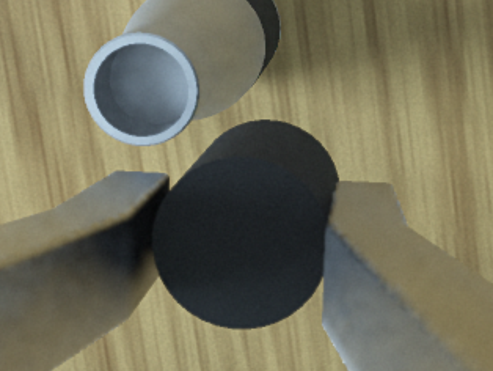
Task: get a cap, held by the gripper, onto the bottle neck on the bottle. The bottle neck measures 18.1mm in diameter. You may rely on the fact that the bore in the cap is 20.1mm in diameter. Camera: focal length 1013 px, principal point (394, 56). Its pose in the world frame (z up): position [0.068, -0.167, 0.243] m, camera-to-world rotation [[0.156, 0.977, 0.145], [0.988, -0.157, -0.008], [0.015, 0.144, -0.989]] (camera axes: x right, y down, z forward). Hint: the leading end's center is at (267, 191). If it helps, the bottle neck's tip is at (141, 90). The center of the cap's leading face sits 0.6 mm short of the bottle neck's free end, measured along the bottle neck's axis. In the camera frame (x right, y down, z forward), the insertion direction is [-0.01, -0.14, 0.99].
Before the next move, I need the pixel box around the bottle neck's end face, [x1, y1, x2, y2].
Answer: [83, 33, 198, 146]
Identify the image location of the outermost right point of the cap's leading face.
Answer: (340, 191)
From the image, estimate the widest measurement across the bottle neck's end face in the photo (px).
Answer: 117 px
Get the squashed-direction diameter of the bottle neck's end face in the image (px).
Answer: 112 px
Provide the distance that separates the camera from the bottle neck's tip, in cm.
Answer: 16.4 cm
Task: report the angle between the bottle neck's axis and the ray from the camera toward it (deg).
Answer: 17°
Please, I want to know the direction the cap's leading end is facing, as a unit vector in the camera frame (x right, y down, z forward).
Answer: [0.00, -0.11, 0.99]
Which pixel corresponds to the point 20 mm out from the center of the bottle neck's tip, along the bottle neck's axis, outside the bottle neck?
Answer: (107, 116)
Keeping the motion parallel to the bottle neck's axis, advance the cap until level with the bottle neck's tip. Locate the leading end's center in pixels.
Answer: (267, 190)
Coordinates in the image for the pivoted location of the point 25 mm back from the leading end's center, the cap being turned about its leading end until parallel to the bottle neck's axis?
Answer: (246, 243)
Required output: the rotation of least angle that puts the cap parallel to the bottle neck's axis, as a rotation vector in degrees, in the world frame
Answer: [0, 2, 0]
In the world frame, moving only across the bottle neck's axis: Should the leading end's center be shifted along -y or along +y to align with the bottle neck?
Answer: -y
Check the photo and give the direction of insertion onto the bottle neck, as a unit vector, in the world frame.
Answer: [0.00, 0.00, -1.00]
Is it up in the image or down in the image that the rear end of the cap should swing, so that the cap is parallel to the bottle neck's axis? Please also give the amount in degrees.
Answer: down, 2°
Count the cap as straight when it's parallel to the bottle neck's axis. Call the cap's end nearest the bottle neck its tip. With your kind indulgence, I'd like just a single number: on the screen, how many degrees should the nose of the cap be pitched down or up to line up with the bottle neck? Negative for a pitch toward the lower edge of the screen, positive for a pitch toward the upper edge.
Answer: +2°
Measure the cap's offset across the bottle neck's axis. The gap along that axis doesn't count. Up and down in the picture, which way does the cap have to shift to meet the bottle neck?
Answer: Up
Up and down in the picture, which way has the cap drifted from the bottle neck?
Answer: Down
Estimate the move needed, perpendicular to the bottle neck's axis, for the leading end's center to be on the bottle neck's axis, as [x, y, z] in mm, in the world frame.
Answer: [-19.1, -16.7, 0.0]
